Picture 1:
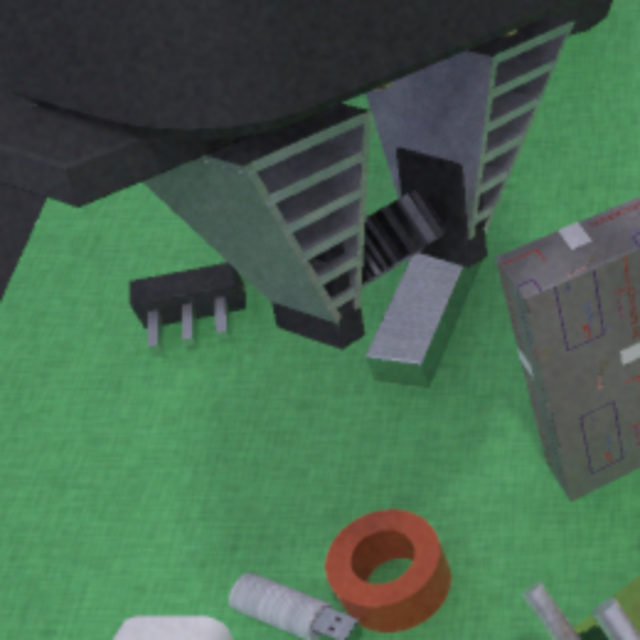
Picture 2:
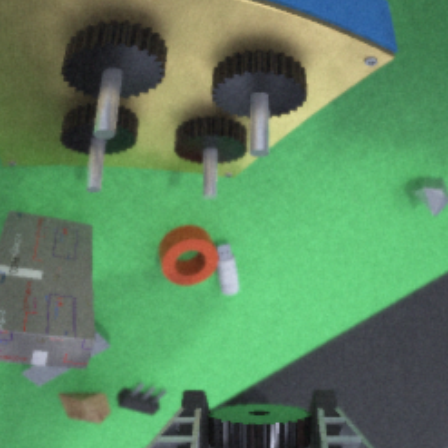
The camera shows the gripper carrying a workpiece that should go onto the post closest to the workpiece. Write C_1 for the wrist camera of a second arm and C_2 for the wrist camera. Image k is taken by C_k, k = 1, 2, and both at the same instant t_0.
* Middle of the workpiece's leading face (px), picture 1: (380, 275)
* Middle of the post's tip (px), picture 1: (603, 606)
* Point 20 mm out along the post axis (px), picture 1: (553, 532)
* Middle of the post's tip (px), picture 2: (259, 153)
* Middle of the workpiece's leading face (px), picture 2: (259, 413)
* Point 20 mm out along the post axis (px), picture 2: (259, 210)
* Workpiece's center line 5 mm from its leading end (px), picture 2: (259, 428)
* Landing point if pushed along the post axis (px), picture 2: (259, 153)
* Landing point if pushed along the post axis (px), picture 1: (604, 606)
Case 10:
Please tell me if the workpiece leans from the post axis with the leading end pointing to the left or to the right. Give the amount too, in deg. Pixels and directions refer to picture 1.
0 degrees
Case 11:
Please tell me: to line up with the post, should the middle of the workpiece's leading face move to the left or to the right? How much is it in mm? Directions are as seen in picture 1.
0.1 mm left
